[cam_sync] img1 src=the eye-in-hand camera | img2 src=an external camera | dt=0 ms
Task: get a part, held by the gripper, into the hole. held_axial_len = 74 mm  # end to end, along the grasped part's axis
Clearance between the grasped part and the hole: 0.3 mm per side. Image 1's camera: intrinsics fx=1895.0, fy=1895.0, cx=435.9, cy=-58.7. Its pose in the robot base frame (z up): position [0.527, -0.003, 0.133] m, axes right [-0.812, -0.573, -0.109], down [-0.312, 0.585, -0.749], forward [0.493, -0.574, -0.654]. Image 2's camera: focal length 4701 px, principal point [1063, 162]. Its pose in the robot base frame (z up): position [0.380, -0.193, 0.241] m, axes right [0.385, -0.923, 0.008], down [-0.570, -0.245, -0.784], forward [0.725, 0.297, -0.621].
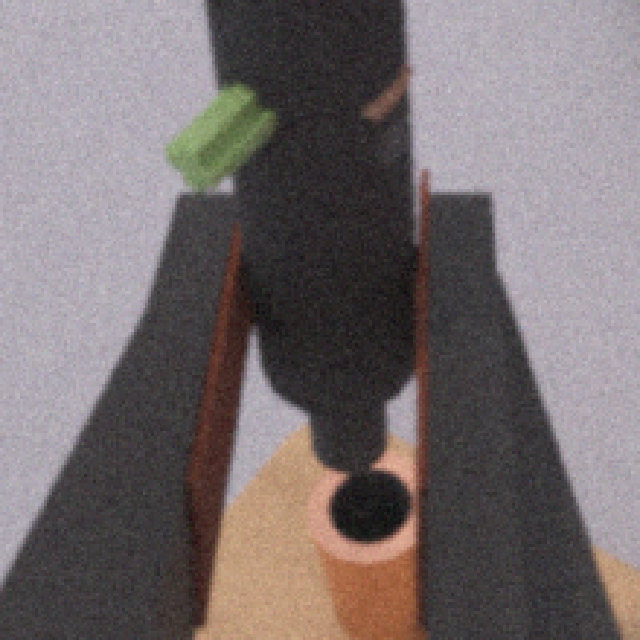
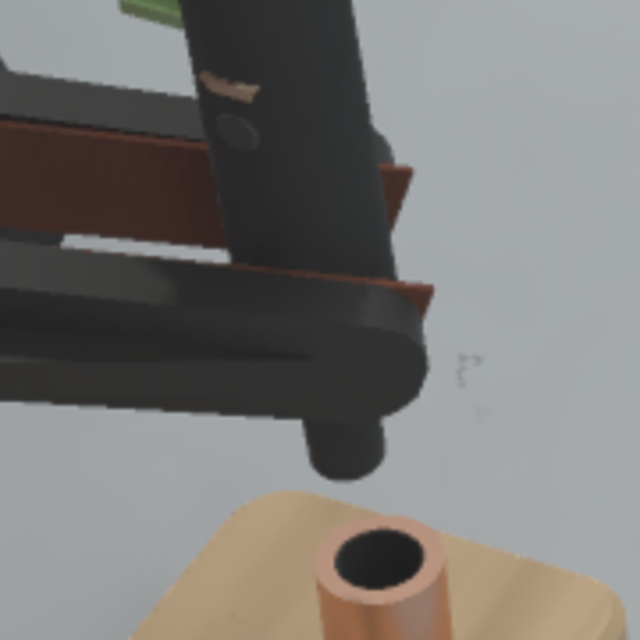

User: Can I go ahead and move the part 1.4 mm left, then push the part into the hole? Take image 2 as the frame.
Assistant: Not yet. That move goes the wrong way. Swing the part's top 3° right and 5° away from the camera, pivoting on its tip. Shift the part 1.4 mm right. Then slide it straight in.
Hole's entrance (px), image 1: [370, 506]
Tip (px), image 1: [350, 442]
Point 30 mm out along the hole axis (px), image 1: [307, 242]
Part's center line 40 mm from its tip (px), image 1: [310, 48]
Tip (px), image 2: [348, 454]
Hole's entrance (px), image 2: [379, 559]
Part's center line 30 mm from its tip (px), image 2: [291, 142]
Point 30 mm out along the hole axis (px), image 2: [343, 231]
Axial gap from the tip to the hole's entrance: 10.2 mm
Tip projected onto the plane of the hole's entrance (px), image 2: [360, 561]
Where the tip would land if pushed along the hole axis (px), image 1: [369, 522]
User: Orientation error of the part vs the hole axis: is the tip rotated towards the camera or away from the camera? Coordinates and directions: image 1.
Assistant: Away
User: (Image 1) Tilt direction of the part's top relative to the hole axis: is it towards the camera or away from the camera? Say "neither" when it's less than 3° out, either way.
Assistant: Towards
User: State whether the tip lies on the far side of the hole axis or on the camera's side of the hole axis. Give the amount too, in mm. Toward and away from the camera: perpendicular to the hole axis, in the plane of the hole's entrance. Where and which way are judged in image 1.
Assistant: Camera's side, 1.3 mm
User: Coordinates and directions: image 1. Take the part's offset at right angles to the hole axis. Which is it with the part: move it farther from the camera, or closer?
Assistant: Move it farther from the camera, 1.3 mm.
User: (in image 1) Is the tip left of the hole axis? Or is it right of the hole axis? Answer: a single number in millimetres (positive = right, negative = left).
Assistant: -0.3
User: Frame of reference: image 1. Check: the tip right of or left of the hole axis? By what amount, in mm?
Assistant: Left, 0.3 mm
